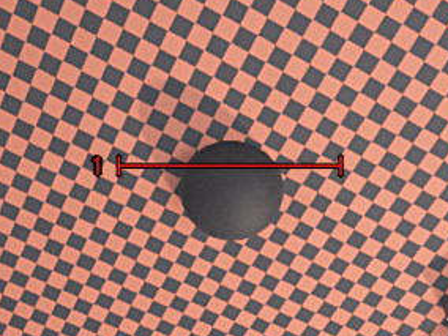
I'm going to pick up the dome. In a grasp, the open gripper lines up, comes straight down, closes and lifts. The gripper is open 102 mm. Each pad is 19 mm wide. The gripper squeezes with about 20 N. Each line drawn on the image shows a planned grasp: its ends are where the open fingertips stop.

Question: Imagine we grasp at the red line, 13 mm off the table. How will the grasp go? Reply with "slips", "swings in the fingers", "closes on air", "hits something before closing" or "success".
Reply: slips
